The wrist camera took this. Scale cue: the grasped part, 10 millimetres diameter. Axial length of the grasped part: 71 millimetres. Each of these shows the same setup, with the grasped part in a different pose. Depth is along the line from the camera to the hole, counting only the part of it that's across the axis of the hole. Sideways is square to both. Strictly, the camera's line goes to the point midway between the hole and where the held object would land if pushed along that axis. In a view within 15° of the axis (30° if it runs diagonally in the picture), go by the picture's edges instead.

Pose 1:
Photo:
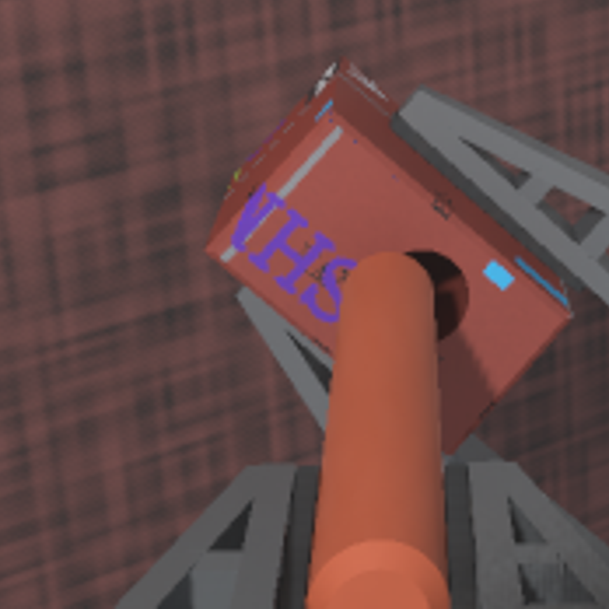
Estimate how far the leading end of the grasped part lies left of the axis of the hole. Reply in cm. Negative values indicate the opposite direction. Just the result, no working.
0.4
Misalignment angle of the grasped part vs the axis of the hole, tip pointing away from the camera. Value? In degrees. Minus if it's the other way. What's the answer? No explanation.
0
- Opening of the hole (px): [420, 297]
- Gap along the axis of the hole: 0.2 cm

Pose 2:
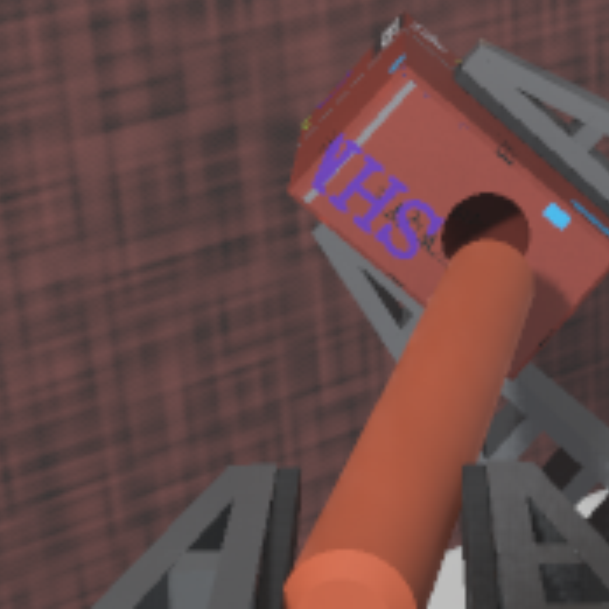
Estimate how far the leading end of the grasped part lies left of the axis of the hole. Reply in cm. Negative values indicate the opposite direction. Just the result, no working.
0.0
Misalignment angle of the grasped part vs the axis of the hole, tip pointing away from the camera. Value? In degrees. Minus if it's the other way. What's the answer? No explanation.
2
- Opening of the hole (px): [485, 236]
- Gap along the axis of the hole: 2.0 cm

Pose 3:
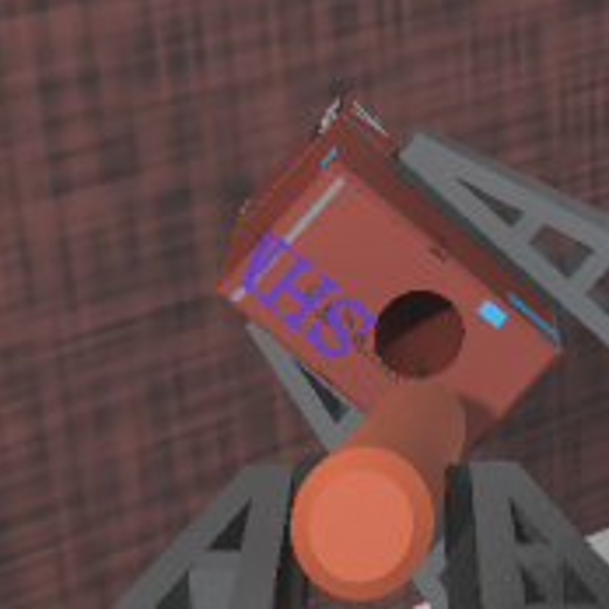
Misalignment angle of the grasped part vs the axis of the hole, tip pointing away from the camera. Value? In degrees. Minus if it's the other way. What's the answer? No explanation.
19
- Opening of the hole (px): [419, 334]
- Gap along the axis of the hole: 1.7 cm

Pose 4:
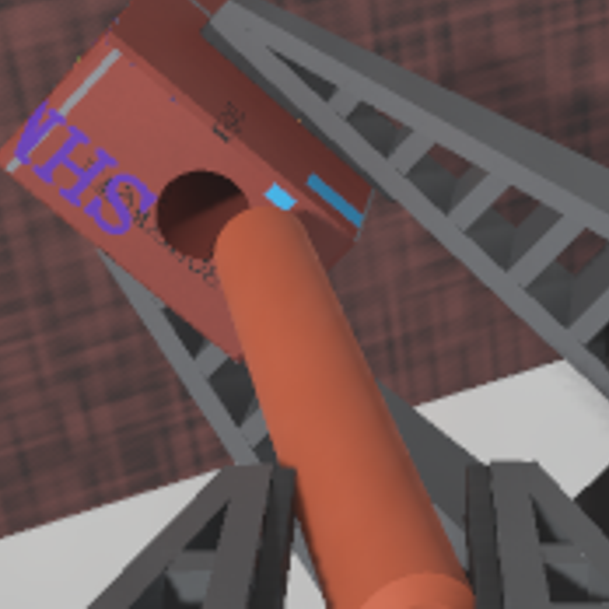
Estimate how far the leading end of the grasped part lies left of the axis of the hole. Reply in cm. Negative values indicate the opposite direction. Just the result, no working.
-0.7
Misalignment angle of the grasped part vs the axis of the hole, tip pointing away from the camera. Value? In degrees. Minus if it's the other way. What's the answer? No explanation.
12
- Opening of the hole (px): [203, 215]
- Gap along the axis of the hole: 0.7 cm

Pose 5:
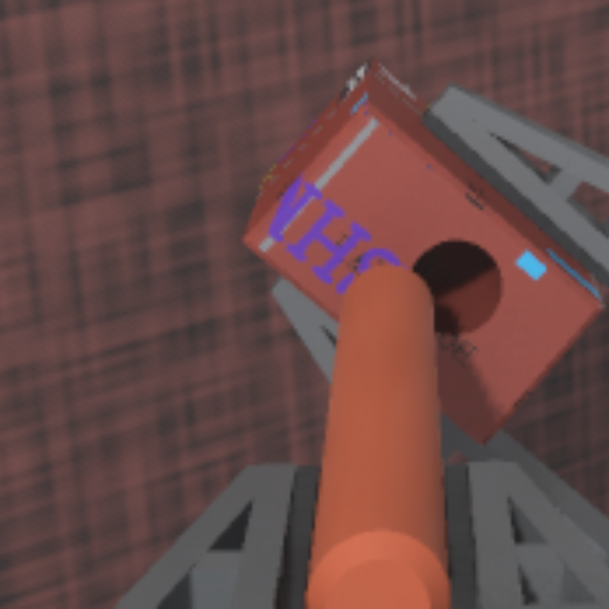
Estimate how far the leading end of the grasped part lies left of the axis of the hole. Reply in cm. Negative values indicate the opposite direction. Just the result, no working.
0.8
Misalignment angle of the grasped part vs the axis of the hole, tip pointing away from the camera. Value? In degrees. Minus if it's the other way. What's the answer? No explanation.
0
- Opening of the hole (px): [455, 287]
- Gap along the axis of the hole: 0.5 cm

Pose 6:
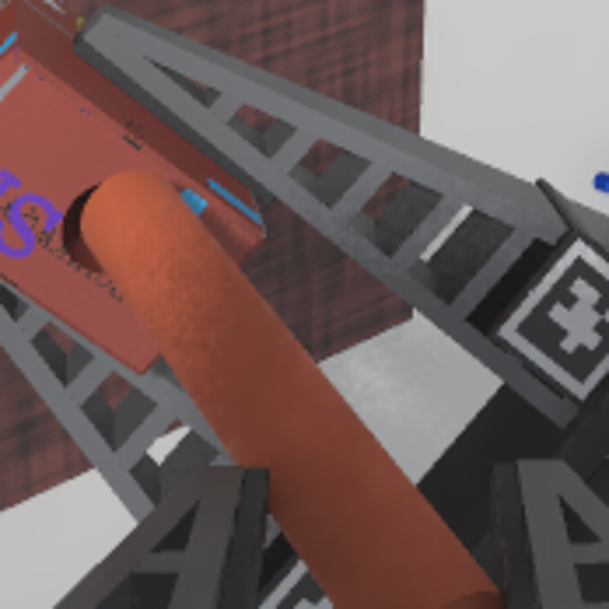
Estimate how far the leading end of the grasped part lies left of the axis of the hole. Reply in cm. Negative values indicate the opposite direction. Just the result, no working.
-0.2
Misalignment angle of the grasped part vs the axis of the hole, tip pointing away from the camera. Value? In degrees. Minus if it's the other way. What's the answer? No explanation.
-9
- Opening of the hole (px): [112, 227]
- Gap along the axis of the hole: 1.2 cm

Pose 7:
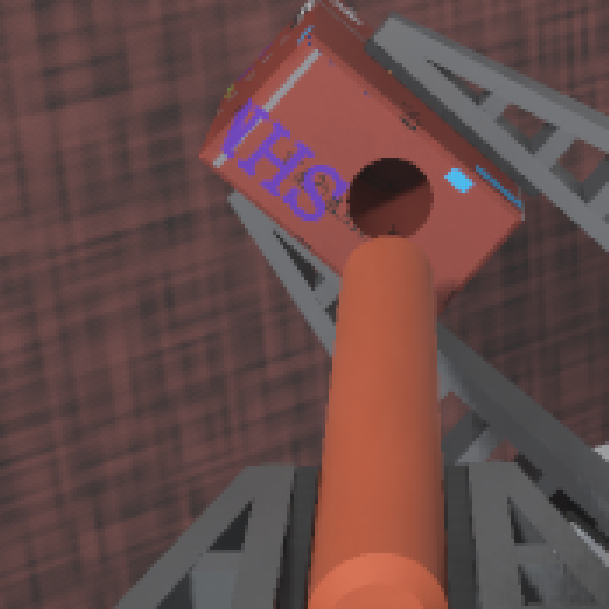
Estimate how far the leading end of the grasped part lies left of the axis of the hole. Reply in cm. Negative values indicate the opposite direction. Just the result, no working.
0.0
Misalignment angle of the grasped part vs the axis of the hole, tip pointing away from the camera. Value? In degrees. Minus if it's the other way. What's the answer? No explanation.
0
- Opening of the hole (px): [390, 199]
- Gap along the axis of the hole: 2.8 cm

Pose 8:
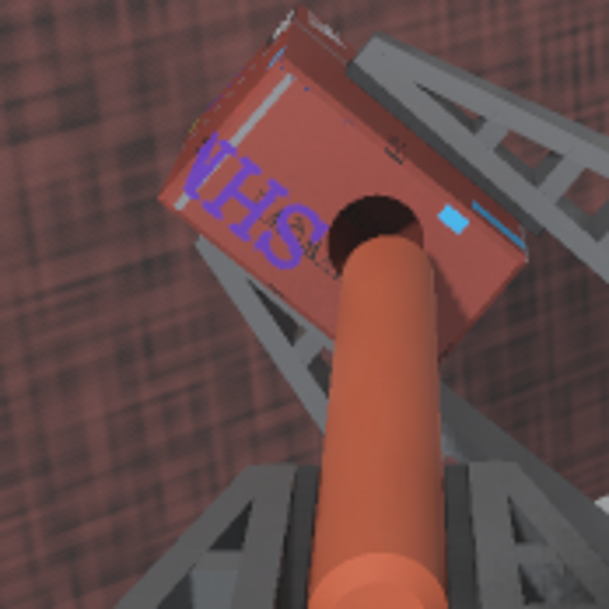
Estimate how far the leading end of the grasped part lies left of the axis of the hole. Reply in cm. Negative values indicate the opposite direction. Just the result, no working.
-0.1
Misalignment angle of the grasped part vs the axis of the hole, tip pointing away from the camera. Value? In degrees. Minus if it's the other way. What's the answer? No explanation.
-1
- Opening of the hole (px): [375, 242]
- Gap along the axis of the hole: 0.3 cm
